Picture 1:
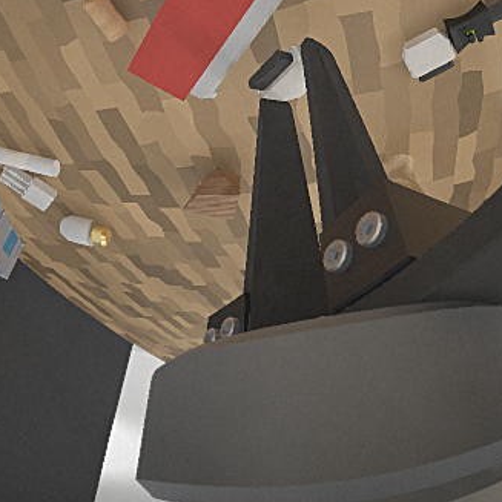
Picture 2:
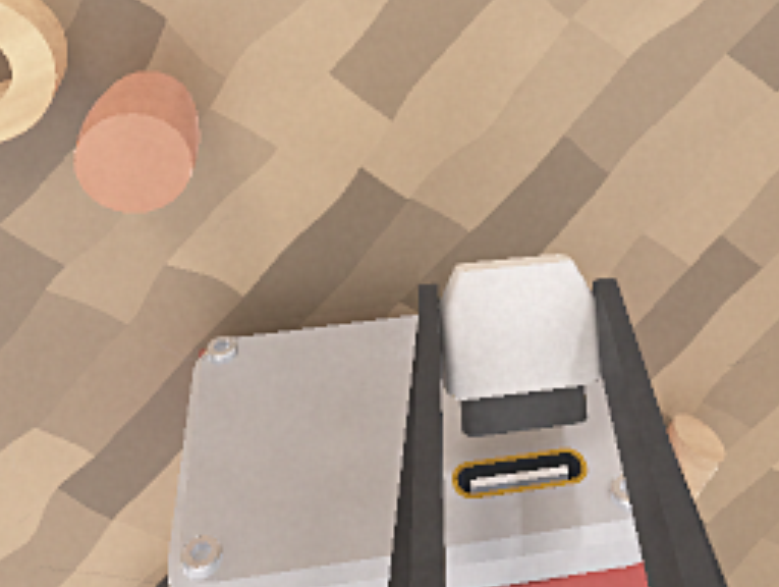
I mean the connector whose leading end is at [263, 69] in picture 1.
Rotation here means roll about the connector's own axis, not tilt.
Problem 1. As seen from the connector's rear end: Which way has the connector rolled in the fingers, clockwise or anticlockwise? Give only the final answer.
anticlockwise
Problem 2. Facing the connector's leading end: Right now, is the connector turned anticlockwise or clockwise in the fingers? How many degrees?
clockwise, 11 deg
